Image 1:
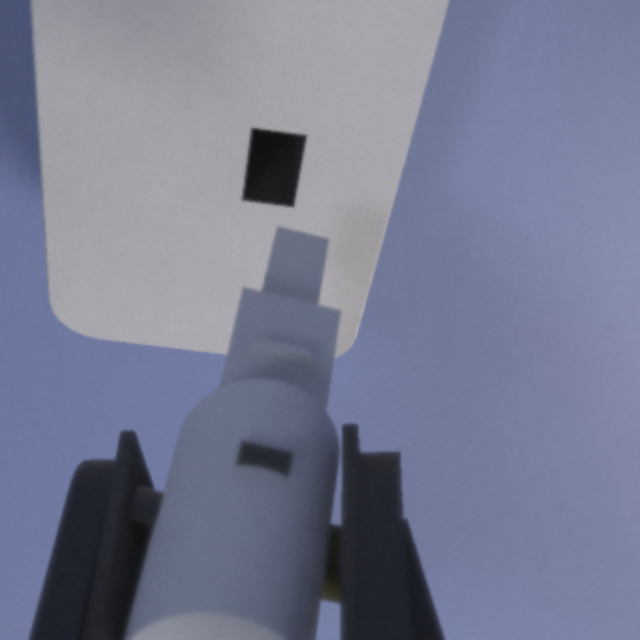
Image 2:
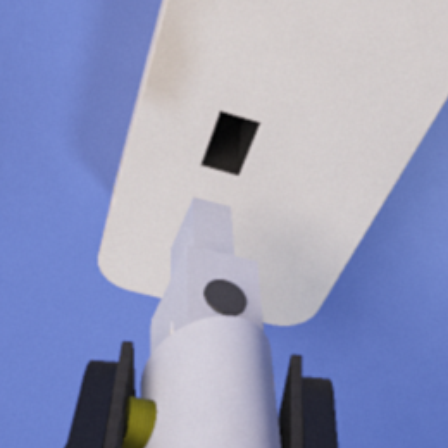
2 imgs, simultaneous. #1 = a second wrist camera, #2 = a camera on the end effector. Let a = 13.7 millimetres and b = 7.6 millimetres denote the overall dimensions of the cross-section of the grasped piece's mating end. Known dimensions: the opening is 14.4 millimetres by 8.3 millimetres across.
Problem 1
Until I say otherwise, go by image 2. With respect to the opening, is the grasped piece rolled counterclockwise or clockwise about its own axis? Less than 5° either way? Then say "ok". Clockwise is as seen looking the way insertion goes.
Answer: ok
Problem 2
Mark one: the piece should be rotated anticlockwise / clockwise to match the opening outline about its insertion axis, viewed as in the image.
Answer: anticlockwise
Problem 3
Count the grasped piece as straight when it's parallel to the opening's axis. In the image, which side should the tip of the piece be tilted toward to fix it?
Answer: Right
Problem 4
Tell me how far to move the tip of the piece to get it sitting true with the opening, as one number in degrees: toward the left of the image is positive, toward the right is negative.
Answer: -5°
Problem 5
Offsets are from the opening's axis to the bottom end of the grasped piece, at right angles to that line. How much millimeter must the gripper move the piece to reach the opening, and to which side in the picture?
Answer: 4 mm to the right
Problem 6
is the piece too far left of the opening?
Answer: yes
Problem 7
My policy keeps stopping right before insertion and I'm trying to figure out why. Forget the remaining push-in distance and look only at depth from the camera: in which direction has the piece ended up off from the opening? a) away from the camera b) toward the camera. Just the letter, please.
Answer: a
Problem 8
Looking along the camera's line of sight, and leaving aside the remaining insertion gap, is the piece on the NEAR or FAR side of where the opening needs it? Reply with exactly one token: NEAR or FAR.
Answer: FAR
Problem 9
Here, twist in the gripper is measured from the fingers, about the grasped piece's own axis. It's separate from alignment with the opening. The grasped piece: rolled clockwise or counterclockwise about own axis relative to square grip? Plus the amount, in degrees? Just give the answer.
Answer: clockwise, 17°
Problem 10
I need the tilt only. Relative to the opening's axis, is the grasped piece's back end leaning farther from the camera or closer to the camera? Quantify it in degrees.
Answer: farther, 1°
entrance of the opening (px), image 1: (273, 168)
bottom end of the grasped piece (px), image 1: (294, 264)
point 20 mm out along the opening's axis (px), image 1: (266, 253)
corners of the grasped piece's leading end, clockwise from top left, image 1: (278, 226), (327, 238), (309, 300), (262, 289)
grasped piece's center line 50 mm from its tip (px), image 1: (235, 562)
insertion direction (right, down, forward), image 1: [0.04, -0.76, 0.65]
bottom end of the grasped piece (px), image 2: (200, 225)
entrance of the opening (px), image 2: (229, 144)
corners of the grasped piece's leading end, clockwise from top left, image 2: (193, 197), (229, 206), (206, 251), (172, 244)
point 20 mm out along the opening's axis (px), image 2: (225, 206)
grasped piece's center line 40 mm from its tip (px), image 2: (205, 398)
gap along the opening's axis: 24 mm
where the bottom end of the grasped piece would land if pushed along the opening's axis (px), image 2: (208, 148)
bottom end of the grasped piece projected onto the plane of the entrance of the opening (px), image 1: (300, 159)
